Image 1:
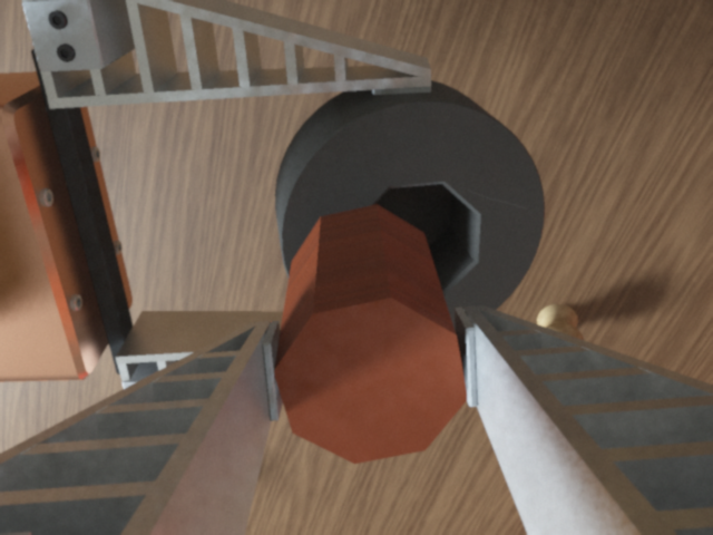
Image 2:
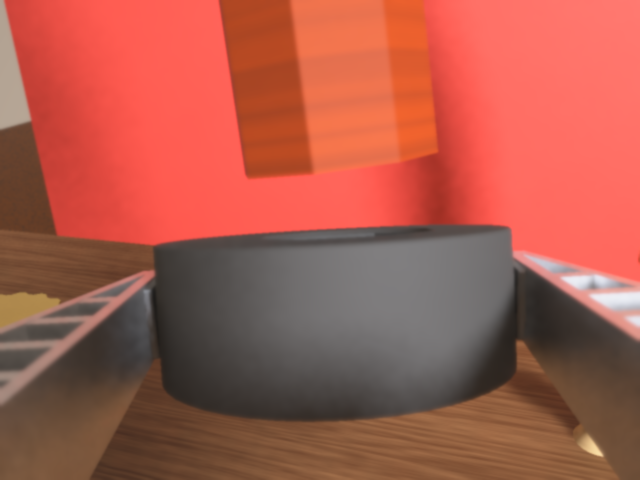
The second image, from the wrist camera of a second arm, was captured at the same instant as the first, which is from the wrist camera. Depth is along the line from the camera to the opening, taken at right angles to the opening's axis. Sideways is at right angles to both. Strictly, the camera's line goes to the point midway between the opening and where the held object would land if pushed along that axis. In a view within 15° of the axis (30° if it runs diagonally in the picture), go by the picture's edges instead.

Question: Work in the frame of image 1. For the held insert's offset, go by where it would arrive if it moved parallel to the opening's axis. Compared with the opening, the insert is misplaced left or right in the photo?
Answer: Left

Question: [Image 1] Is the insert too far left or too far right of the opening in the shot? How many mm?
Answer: Left, 16.4 mm

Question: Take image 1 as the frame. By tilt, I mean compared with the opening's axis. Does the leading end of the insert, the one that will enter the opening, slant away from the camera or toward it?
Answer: away

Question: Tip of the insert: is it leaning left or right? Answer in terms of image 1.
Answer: Right.

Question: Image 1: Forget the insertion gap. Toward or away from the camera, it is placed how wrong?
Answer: Too much toward the camera

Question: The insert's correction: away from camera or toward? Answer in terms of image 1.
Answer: Away from the camera.

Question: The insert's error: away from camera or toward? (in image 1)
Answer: Toward the camera.
